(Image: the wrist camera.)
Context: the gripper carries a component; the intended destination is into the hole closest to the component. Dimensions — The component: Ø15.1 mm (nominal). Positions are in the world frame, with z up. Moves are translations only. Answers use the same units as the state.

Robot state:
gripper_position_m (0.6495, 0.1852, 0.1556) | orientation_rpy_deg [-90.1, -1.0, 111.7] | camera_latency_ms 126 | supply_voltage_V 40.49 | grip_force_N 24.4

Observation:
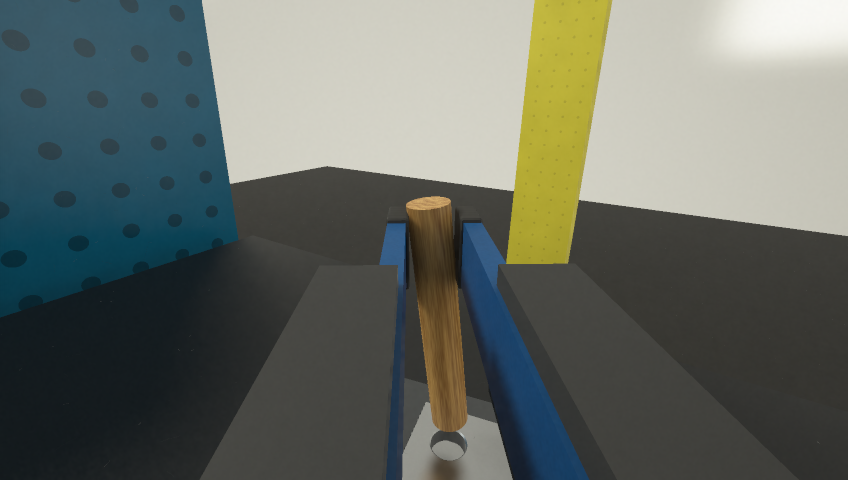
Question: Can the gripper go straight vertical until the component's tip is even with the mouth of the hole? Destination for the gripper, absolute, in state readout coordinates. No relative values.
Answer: (0.6495, 0.1852, 0.1405)
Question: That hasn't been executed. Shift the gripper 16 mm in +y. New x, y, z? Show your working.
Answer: Now at (0.6495, 0.1852, 0.1556)
Move by (0.0000, 0.0160, 0.0000)
x: 0.6495 + 0.0000 = 0.6495
y: 0.1852 + 0.0160 = 0.2012
z: 0.1556 + 0.0000 = 0.1556
So: (0.6495, 0.2012, 0.1556)
